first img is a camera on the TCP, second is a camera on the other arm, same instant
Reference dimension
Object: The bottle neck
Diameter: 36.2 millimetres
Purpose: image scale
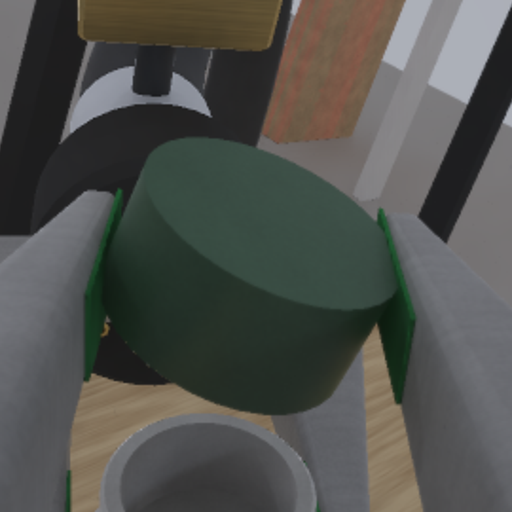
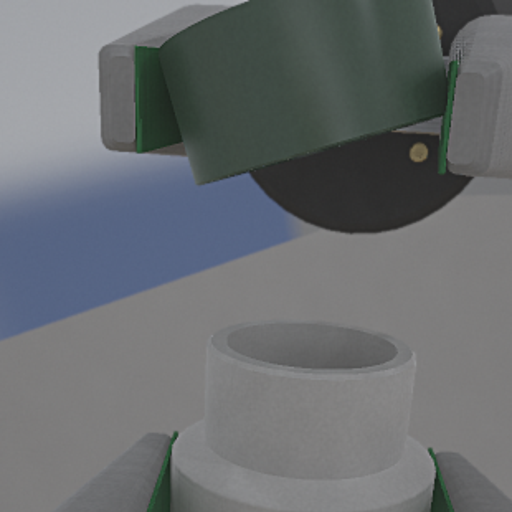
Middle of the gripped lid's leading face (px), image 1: (222, 315)
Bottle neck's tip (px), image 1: (208, 486)
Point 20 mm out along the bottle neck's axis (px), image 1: (216, 393)
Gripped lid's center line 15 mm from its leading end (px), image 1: (261, 240)
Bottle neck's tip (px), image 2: (311, 343)
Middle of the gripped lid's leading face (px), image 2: (322, 150)
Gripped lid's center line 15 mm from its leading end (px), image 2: (297, 49)
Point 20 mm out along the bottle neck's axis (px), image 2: (320, 226)
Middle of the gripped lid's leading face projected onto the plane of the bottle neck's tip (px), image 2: (307, 349)
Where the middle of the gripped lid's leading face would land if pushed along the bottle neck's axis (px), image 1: (210, 468)
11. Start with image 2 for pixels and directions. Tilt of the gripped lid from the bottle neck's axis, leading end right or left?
Right
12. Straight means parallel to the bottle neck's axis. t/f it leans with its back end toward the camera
false
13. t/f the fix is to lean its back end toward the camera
true
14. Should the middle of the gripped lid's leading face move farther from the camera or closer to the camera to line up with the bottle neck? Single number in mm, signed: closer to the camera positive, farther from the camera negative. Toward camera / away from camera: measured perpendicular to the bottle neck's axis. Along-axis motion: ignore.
-3.9
